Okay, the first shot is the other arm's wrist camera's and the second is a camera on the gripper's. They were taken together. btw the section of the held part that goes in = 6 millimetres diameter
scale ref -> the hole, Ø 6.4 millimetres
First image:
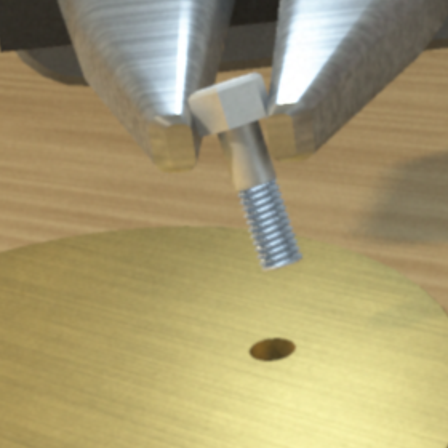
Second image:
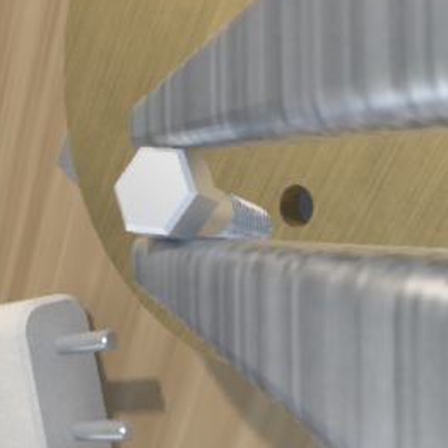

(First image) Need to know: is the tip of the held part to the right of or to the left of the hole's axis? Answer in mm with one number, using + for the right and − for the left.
+2.9

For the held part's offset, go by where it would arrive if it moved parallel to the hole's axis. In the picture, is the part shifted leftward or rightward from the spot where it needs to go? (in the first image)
It's shifted rightward.

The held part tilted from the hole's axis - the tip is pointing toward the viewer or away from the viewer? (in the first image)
toward

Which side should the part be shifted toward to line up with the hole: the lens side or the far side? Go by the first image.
the lens side

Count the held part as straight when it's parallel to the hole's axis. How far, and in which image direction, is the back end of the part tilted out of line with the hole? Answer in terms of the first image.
10° to the left

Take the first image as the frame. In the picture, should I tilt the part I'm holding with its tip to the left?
Yes

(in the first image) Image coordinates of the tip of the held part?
(282, 264)

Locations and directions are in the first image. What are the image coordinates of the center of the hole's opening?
(272, 349)

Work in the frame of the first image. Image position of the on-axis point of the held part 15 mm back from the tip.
(248, 158)

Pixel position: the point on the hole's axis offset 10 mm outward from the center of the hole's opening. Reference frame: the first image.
(263, 284)

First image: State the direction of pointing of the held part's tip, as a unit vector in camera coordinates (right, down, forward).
[0.32, 0.94, 0.09]

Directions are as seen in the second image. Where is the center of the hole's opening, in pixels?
(296, 206)

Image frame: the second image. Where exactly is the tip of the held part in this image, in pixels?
(252, 228)

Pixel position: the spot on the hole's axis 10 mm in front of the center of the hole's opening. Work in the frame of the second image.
(250, 207)

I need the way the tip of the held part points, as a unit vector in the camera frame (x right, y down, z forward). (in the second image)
[0.48, 0.20, 0.85]

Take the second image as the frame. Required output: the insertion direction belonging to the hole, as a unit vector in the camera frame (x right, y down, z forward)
[0.72, -0.01, 0.70]

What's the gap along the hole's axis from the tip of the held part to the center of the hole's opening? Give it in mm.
11.7 mm

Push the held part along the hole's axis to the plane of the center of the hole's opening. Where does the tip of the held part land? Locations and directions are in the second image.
(306, 224)

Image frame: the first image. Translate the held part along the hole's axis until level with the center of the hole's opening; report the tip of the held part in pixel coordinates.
(292, 340)
